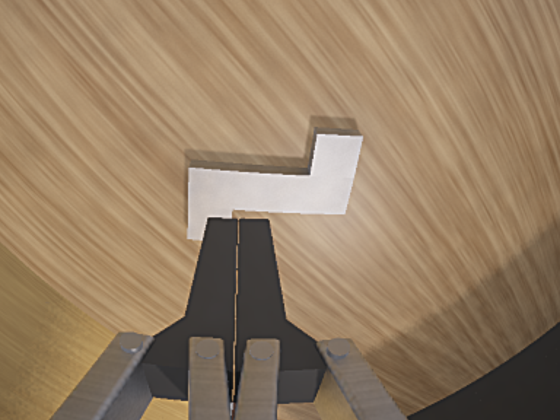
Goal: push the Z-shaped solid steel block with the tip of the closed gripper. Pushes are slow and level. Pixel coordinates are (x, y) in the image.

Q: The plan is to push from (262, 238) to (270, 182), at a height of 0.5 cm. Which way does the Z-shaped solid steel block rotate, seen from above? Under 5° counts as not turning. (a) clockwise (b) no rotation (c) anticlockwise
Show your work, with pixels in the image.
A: In the image, it goes mostly up.
The center of mass is at (270, 189).
The push's line passes through the center of mass.
Pushing up, through the center of mass, slides it with almost no turn.
Answer: b
